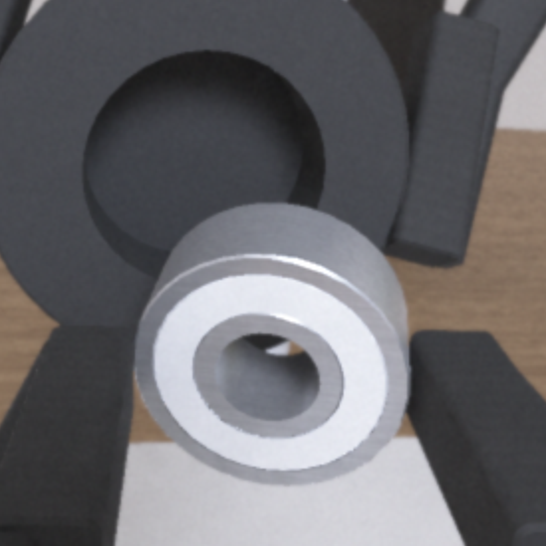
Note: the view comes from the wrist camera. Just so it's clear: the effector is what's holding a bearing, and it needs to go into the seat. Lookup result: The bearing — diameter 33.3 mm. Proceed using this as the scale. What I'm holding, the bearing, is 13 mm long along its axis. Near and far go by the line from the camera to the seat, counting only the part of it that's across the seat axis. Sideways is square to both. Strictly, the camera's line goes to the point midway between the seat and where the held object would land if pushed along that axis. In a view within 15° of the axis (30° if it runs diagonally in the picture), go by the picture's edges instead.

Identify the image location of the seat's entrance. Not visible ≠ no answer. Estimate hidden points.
(205, 172)
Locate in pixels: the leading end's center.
(278, 314)
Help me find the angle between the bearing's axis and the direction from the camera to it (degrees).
34.0°
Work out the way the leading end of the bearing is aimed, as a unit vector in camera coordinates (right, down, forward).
[0.20, -0.36, 0.91]
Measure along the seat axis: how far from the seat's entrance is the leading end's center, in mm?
7.8 mm
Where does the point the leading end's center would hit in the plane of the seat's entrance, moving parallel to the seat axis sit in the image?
(267, 291)
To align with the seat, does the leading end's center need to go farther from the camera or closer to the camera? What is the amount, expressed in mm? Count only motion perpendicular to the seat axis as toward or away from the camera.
closer, 20.1 mm
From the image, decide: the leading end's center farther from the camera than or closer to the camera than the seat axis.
farther
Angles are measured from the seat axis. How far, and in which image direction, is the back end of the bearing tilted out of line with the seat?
19.8° to the left
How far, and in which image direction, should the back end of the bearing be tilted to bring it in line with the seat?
19.8° to the right
